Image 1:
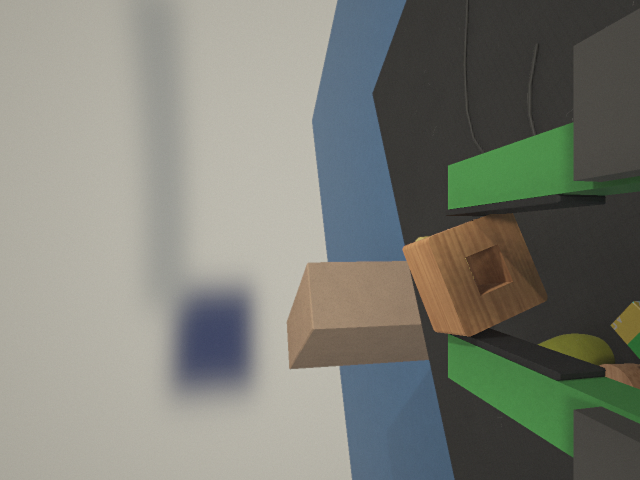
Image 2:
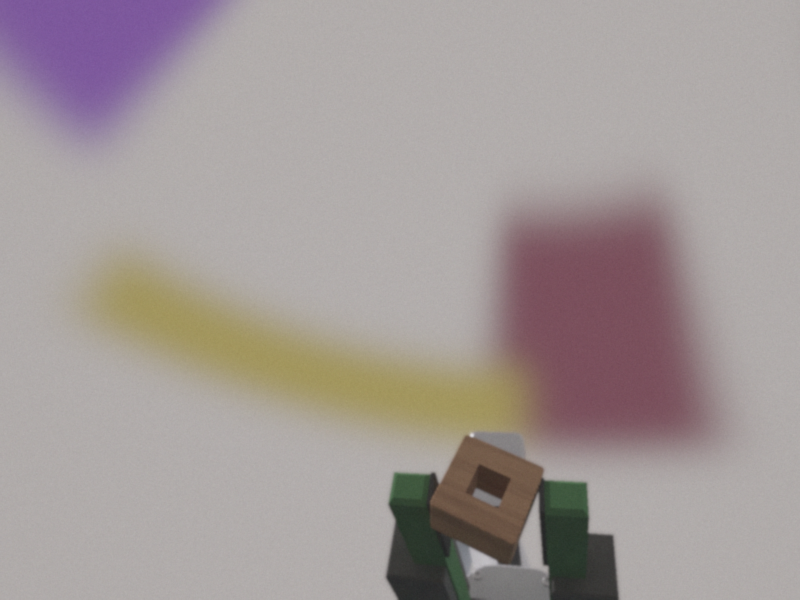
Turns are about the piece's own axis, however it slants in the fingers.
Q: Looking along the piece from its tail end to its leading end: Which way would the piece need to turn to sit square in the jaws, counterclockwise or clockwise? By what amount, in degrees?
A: Clockwise, 19°
